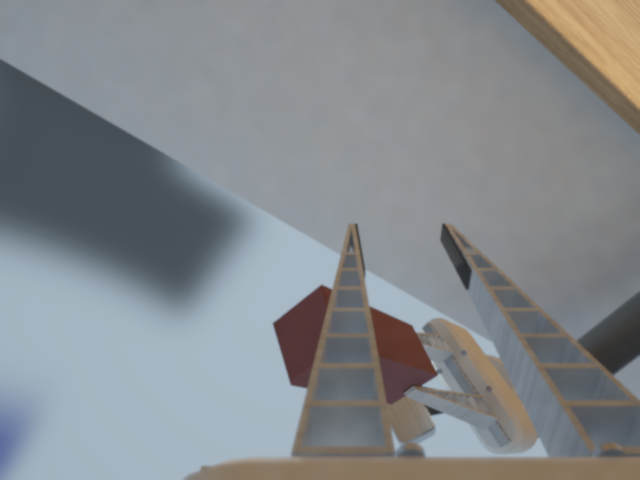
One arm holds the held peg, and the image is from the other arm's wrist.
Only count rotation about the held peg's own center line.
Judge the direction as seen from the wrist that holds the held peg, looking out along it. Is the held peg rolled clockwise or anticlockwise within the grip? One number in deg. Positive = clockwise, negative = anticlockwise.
-5
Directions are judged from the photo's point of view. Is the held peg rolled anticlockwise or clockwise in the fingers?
clockwise
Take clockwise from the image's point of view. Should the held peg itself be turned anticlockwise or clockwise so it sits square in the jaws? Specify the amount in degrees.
anticlockwise, 5°
